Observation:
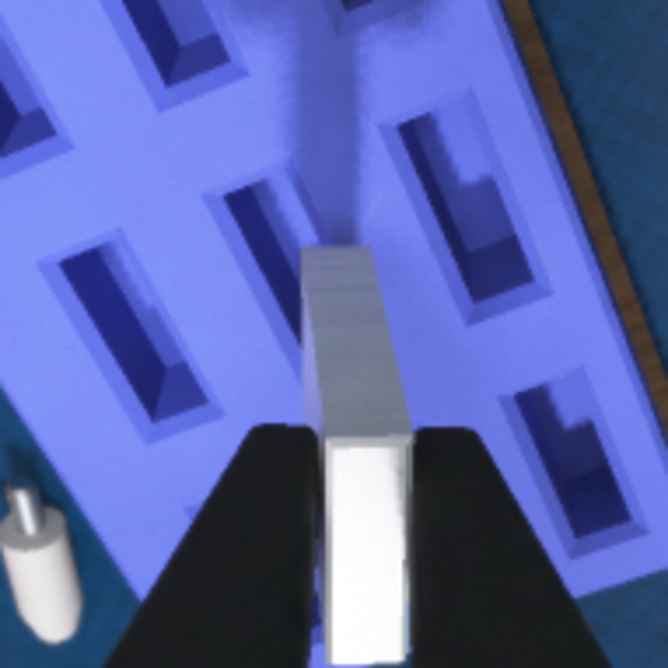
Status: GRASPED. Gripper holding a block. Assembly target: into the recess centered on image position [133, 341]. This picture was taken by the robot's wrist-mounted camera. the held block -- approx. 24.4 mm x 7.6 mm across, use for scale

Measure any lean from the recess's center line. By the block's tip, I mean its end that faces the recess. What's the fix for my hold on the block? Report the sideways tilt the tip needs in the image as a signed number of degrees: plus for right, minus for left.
5°
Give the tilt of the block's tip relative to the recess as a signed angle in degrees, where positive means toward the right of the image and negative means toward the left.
-5°
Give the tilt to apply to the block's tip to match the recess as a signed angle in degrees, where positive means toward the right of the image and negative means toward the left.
+5°
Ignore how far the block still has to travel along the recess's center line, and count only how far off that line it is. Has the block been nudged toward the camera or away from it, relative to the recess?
Toward it
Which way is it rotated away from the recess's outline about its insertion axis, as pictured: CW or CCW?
CW
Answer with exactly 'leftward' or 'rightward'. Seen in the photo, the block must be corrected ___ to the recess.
leftward
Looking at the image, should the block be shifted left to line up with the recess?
Yes
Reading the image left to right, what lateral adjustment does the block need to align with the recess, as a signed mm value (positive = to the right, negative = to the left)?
-23.4 mm
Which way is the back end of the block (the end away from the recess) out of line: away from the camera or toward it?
Toward it
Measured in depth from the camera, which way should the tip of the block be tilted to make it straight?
Toward the camera
